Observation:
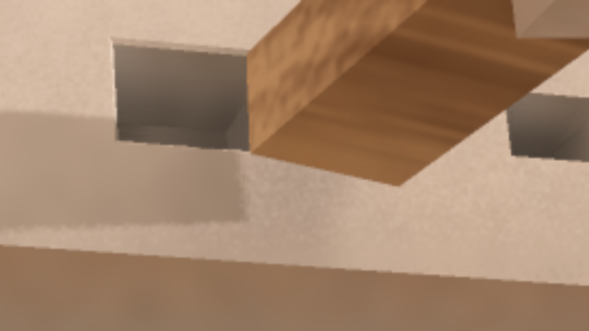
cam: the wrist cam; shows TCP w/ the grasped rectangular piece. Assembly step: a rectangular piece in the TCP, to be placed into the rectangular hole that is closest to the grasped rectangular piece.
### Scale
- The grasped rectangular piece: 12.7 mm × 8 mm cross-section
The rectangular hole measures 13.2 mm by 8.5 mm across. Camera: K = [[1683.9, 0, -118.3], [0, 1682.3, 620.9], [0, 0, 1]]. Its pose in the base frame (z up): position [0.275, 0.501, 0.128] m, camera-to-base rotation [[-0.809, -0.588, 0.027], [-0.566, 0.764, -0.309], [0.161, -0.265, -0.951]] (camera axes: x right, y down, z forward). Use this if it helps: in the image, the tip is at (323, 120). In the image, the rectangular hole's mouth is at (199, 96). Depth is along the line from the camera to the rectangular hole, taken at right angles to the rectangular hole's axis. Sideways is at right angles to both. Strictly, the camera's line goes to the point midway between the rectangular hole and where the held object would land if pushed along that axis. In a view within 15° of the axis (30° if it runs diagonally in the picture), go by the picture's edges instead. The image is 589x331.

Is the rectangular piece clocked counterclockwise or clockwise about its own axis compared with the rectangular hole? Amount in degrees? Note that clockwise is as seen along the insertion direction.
clockwise, 1.2°
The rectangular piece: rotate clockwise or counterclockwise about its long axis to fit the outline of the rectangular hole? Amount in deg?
counterclockwise, 1.2°
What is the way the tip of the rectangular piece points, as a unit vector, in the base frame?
[0.18, 0.08, -0.98]
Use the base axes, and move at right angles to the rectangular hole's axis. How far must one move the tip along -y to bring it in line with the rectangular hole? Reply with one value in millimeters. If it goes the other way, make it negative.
0.6
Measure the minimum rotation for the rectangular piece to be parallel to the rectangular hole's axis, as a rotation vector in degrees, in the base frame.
[-5, 10, 0]
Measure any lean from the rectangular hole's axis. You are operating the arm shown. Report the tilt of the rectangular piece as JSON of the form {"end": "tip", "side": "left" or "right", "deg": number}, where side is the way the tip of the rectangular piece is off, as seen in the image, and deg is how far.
{"end": "tip", "side": "left", "deg": 10.4}
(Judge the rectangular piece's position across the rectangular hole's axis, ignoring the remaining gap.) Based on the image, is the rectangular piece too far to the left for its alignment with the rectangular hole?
No
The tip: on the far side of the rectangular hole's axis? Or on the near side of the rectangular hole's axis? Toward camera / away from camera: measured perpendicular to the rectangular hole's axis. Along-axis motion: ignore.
near side
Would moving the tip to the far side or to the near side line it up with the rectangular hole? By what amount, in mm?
far side, 0.9 mm
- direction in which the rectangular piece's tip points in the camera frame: [-0.35, 0.22, 0.91]
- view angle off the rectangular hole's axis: 38.1°
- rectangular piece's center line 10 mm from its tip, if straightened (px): (384, 39)
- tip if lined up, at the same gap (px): (229, 46)
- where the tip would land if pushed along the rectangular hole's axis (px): (288, 167)
